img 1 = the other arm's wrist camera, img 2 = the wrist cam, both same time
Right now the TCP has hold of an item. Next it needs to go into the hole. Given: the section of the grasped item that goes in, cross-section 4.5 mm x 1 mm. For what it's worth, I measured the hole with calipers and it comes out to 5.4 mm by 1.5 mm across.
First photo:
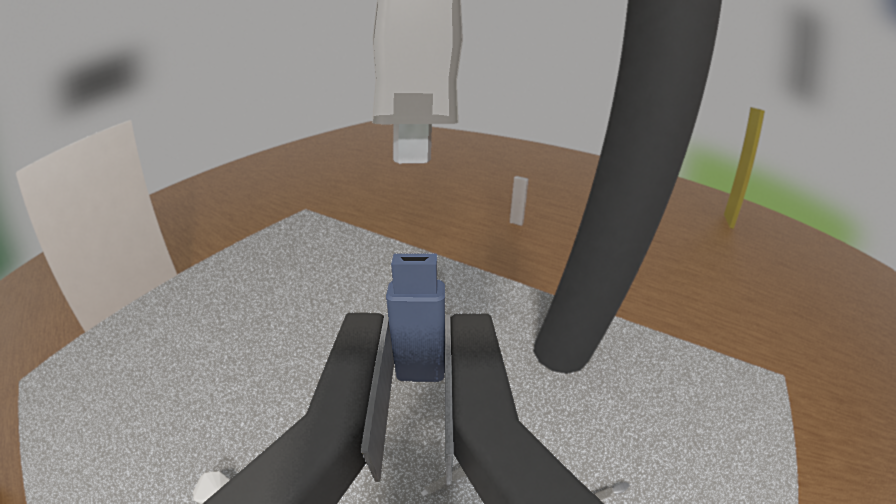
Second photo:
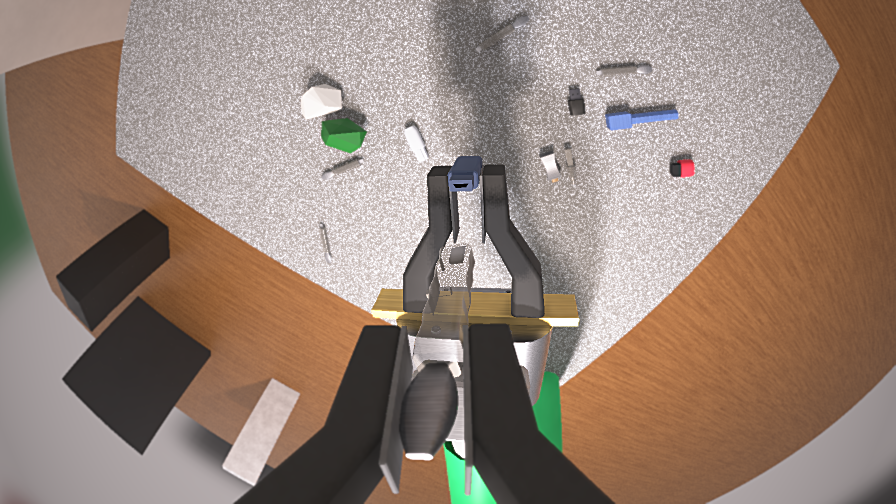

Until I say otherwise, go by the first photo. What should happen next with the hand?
Tilt the item's back end 2 degrees to the left, pivoting on its tip. Twist it 10 degrees clockwise, as seen from its back end. Move the item 13 mm away from the viewer. Then guide it straight in.
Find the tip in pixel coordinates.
(412, 161)
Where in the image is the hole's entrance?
(414, 258)
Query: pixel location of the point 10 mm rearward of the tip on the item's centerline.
(414, 78)
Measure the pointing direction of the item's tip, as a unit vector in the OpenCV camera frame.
[-0.04, 0.86, 0.51]
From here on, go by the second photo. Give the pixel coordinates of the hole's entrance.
(460, 185)
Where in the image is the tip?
(459, 248)
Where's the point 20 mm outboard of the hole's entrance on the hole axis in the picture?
(451, 207)
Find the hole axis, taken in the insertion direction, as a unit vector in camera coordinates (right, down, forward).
[0.17, -0.51, 0.84]
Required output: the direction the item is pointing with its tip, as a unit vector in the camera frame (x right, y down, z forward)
[0.13, -0.52, 0.84]
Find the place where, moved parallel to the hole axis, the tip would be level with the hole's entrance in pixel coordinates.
(466, 220)
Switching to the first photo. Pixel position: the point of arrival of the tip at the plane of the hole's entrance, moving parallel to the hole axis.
(418, 302)
